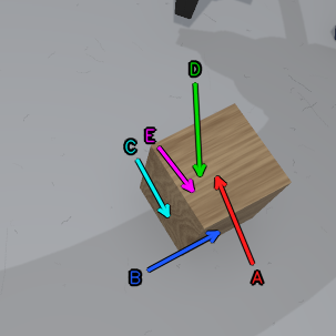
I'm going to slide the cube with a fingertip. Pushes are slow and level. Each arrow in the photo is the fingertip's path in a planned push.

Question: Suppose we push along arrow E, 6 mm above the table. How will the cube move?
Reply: It slides along with almost no turn.
